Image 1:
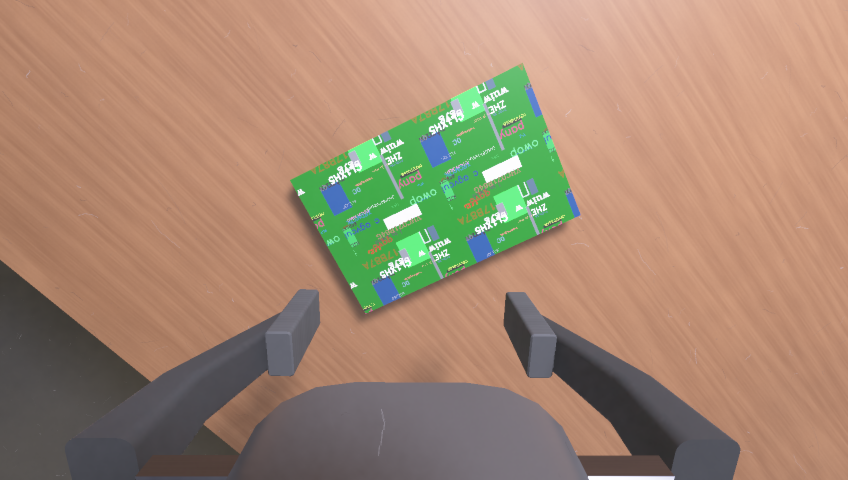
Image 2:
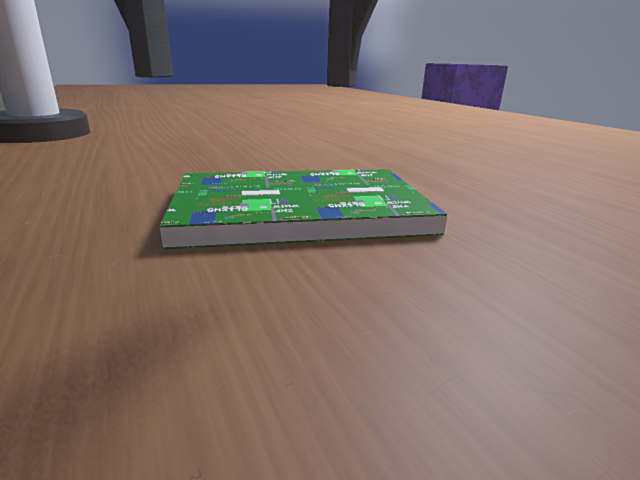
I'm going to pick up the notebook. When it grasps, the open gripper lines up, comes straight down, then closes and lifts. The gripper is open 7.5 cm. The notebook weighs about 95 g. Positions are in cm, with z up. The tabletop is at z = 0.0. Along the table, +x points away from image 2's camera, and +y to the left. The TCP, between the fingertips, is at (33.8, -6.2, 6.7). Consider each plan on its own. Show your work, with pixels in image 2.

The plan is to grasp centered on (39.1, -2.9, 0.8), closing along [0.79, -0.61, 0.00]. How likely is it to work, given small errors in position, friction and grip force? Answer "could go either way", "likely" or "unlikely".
Open fingertips: (148, 197) and (254, 170)
Their height above the table: 0.8 cm
Way in: clear.
The fingers overlap it by 0.3 cm from their tips.
They meet a corner or a slope.
That's too steep for friction to hold.
Answer: unlikely

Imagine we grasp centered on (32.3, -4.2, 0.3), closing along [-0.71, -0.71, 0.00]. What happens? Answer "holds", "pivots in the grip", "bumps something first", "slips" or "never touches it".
Open fingertips: (159, 215) and (248, 269)
Their height above the table: 0.3 cm
Way in: clear.
The fingers overlap it by 0.8 cm from their tips.
They meet a corner or a slope.
That's too steep for friction to hold.
Answer: slips

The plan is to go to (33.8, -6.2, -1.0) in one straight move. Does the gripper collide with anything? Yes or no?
Path of the gripper's tip: (242, 80) to (250, 251)
Height above the table: 6.7 cm to -1.0 cm
After 5.6 cm, a finger hits the notebook at (345, 217).
Answer: Yes
